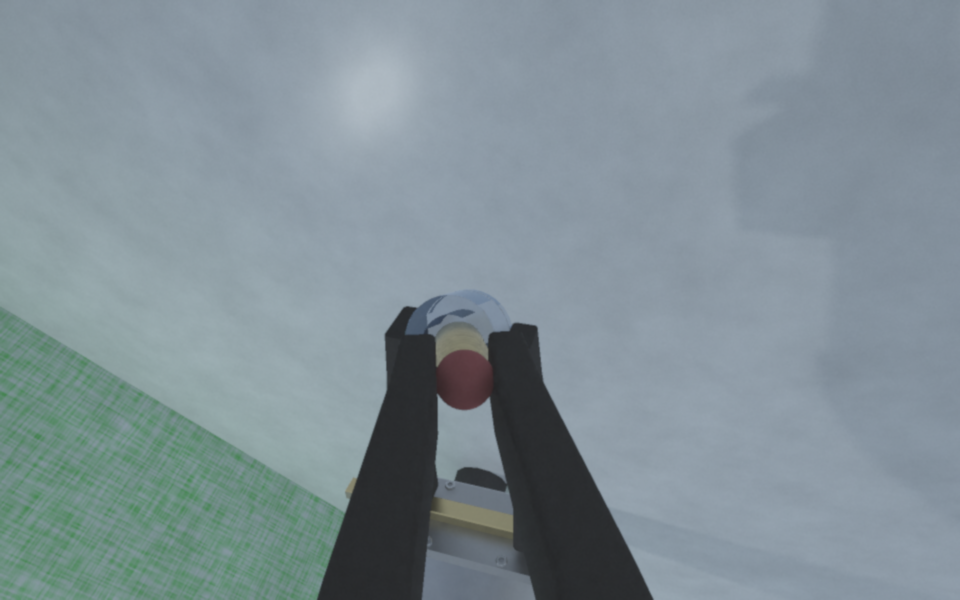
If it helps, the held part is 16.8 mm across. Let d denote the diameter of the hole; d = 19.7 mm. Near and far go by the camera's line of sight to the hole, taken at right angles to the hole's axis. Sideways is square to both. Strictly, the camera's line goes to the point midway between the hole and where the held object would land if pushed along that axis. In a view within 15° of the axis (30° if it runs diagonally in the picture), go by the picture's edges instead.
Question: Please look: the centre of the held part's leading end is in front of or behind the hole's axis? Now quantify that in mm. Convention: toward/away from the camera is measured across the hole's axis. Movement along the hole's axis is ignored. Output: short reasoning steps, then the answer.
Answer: Leading end at (458, 346), hole at (449, 343)
Gap along the axis ≈ 4.2 mm
Pushed straight in, it lands at (462, 344)
Its miss has a component of 11.2 px toward the viewer
Scale that way ≈ 2.82 px/mm
Offset = 11.2 / 2.82 = 4.0 mm
So: 4.0 mm in front

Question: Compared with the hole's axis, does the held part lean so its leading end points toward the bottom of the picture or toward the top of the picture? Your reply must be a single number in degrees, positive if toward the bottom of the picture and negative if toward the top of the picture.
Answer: -10

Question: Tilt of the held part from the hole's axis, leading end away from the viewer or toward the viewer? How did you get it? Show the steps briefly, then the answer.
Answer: Leading end at (458, 346)
50 mm back along its center line: (465, 383)
If it were straight, that would be at (395, 382)
The difference has a component of 55.9 px toward the viewer
At about 3.75 px/mm, that's 55.9 / 3.75 = 14.9 mm
Its back end leans asin(14.9 / 50) = 17° that way, so its leading end points away from the viewer
So: away

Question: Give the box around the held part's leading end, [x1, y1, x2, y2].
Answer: [434, 322, 483, 370]

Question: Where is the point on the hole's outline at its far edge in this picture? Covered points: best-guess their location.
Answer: (426, 356)

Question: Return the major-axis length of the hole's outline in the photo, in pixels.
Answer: 59

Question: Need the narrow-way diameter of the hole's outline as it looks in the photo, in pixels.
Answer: 55

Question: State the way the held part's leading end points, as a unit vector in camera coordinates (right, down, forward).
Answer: [-0.06, -0.10, 0.99]

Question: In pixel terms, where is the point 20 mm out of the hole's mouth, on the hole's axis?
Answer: (428, 355)

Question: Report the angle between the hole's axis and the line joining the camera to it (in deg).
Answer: 22
